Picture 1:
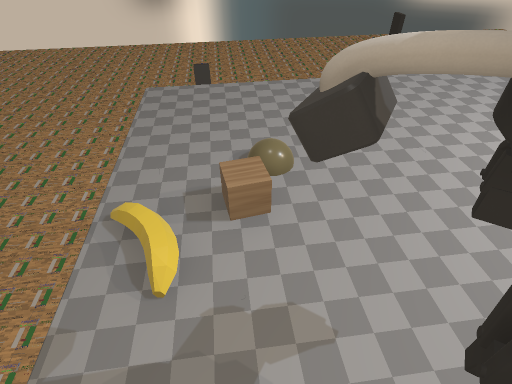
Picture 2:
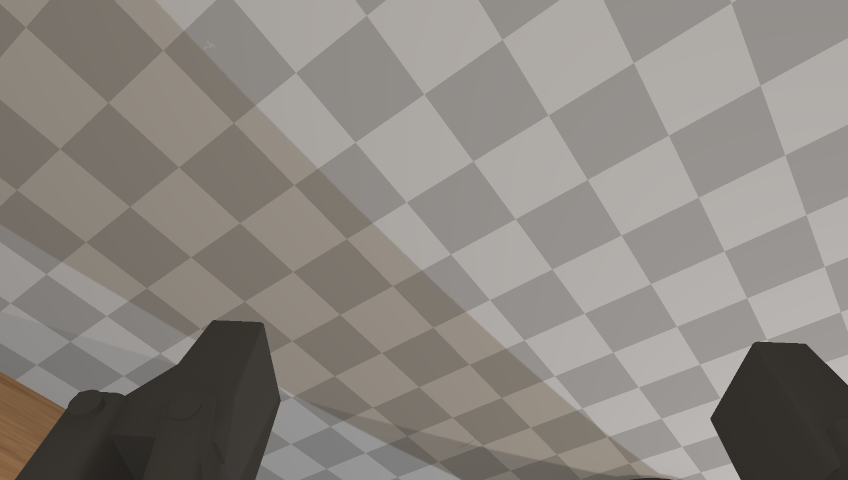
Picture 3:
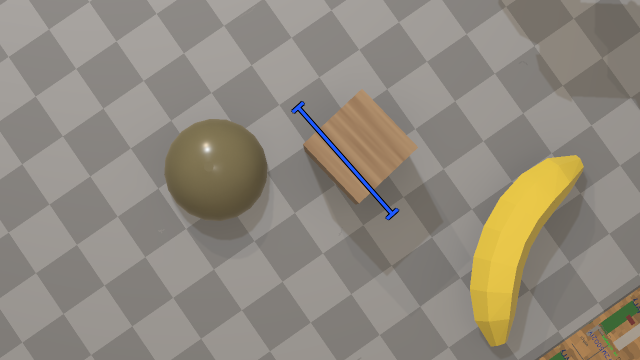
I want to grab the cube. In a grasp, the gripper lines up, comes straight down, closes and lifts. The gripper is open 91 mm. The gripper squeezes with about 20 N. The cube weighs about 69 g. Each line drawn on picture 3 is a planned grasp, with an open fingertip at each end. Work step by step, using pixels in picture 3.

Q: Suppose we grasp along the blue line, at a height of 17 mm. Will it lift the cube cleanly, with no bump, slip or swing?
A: Open fingertips: [298, 107] and [392, 214]
Way in: clear.
The fingers overlap it by 32 mm from their tips.
Width at the pads: 50 mm
Once gripped, the pads press on it about 10° from head-on.
Weight: about 69 g
Center of mass: [358, 149], 11 mm horizontally from the middle of where it's gripped
The pads can hold that.
Answer: Yes
